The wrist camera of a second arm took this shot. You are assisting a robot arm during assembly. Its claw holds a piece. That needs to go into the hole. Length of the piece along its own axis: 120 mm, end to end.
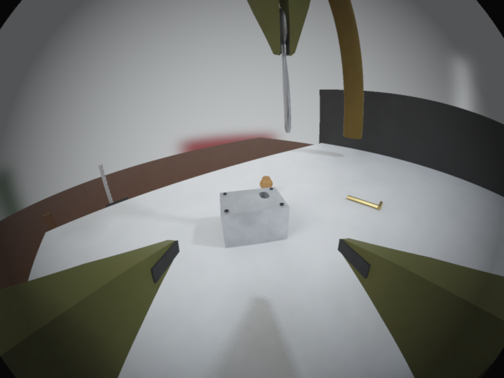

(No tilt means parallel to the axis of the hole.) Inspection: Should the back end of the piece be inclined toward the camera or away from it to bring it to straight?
The back end should be inclined 2° toward the camera.
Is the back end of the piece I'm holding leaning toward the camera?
No.
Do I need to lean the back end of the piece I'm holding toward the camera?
Yes.
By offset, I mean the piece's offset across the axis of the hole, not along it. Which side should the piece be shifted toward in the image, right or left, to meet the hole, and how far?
Left, 22.2 mm
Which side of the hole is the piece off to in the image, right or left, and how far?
Right, 22.2 mm
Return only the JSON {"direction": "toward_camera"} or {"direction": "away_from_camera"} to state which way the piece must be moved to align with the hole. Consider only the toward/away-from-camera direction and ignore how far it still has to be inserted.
{"direction": "away_from_camera"}
